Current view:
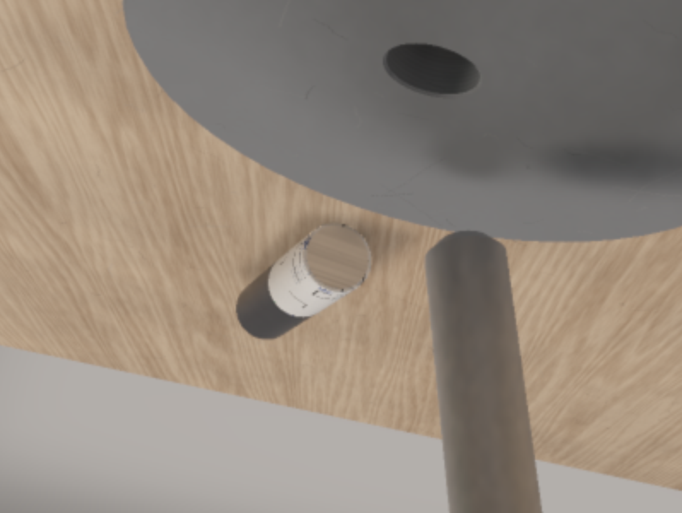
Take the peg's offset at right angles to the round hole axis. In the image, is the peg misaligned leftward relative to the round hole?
No
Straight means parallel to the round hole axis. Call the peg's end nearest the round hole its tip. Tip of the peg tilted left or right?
Left
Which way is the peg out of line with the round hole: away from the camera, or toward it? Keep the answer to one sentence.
It is out of line away from the camera.
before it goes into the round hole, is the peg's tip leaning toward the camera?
no
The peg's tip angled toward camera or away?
away
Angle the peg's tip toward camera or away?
toward
